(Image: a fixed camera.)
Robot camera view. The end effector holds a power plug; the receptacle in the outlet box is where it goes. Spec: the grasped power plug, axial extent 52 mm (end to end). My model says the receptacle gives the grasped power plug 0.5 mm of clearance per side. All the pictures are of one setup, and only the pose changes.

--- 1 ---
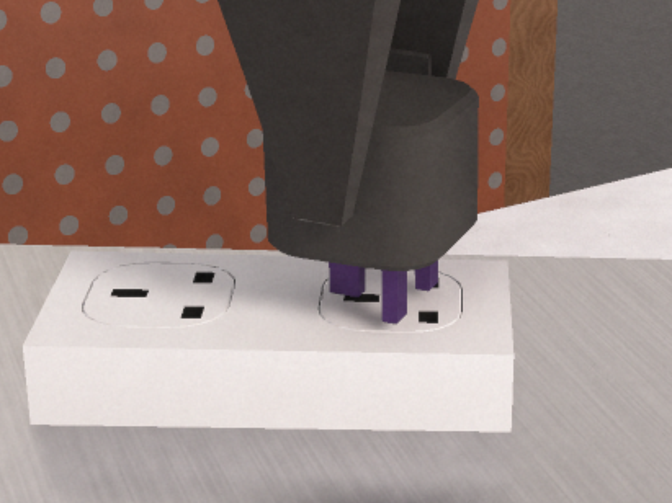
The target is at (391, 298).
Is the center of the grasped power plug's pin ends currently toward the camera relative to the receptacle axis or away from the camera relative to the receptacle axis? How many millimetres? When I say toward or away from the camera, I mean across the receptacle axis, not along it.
toward, 5 mm
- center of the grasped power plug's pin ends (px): (375, 297)

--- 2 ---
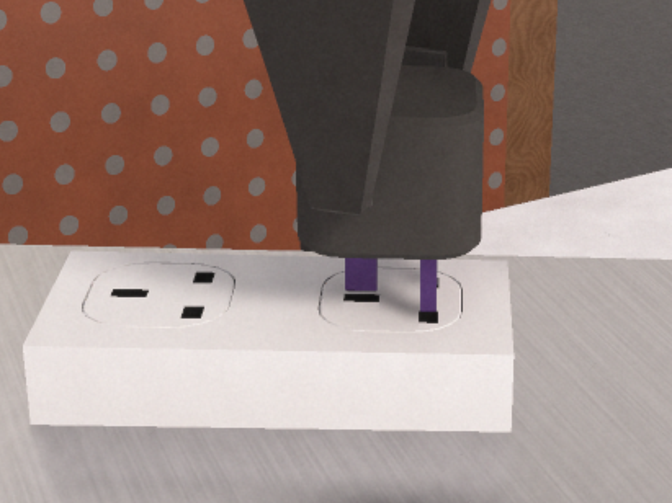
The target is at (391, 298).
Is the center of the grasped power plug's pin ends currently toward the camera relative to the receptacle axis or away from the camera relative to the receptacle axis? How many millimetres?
0 mm
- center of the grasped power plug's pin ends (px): (391, 289)

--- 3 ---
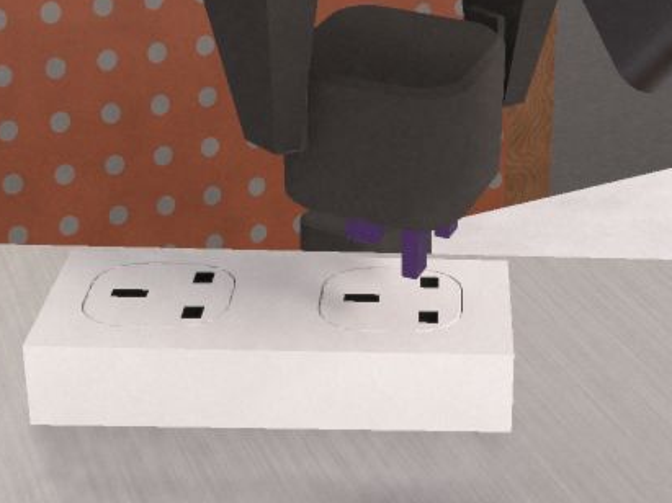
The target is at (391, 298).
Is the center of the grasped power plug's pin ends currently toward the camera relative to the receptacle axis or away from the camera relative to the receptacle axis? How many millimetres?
toward, 9 mm
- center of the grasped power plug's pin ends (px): (393, 245)

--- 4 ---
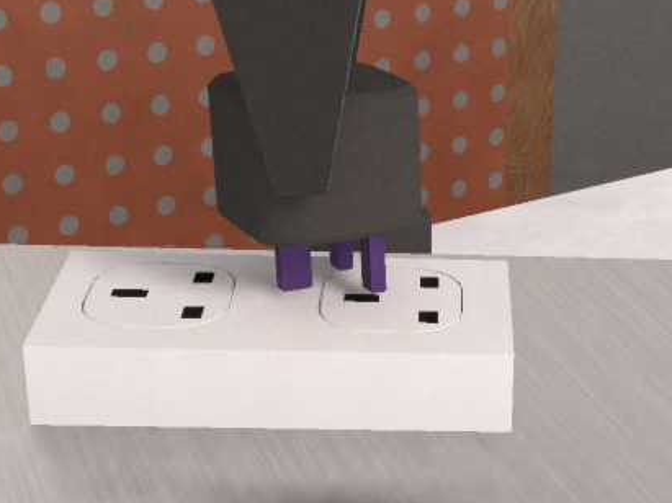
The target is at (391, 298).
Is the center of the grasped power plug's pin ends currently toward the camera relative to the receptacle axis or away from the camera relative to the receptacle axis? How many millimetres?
away, 6 mm
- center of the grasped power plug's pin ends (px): (323, 283)

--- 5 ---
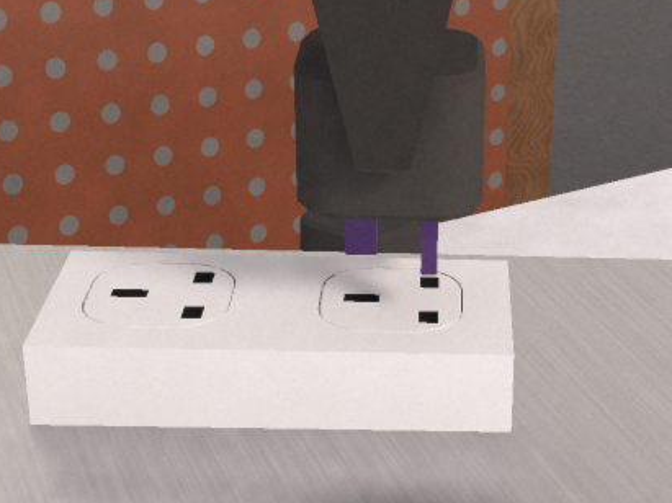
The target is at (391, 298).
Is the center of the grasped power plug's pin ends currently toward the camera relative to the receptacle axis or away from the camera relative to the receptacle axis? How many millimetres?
0 mm
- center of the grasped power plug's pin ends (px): (391, 253)

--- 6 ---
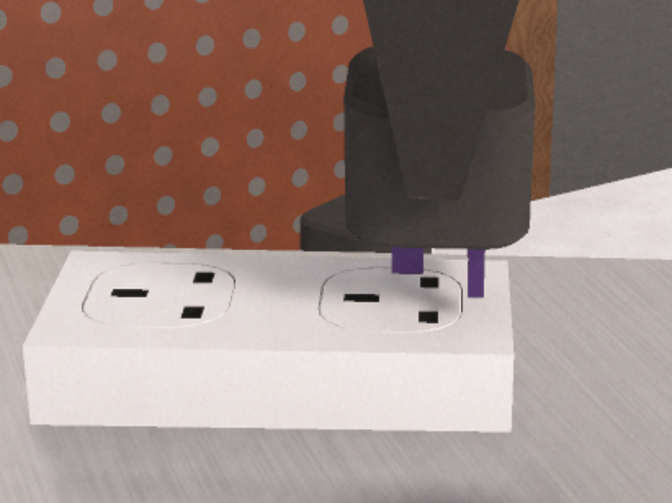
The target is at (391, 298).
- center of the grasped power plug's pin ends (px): (437, 272)

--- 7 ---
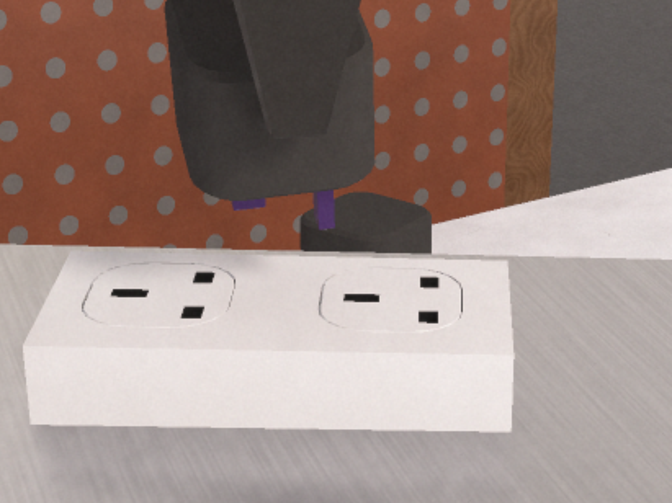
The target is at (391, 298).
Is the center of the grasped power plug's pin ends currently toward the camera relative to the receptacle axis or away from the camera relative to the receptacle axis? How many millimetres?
away, 11 mm
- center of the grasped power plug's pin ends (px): (278, 201)
